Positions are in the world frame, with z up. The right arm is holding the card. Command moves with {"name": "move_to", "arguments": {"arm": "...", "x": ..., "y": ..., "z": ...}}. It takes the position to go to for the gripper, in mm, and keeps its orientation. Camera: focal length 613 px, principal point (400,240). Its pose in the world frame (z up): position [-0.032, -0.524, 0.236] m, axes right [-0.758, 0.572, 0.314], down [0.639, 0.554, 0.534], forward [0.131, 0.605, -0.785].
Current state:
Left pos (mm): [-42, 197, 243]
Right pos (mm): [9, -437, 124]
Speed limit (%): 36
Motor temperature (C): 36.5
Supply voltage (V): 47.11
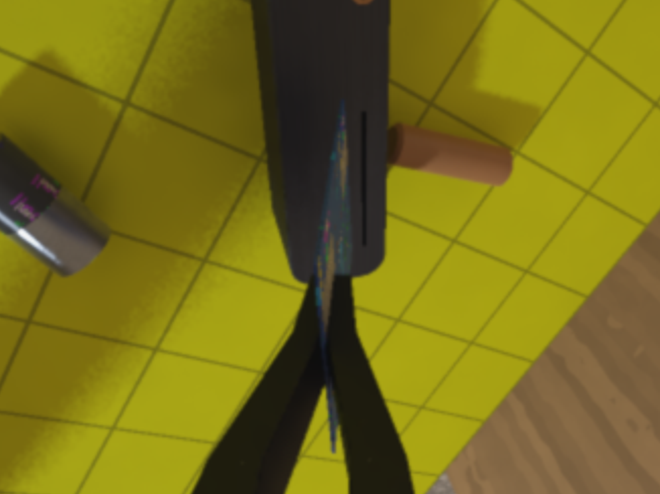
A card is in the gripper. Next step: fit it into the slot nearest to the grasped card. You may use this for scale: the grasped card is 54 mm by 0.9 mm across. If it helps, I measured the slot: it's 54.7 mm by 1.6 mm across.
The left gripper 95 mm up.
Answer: {"name": "move_to", "arguments": {"arm": "left", "x": -42, "y": 197, "z": 338}}
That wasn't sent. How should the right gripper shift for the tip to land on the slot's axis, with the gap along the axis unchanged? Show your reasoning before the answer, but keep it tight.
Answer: Now at [9, -437, 124]
Move by [-1, 15, 0]
x: 9 - 1 = 8
y: -437 + 15 = -422
z: 124 + 0 = 124
=> {"name": "move_to", "arguments": {"arm": "right", "x": 8, "y": -422, "z": 124}}
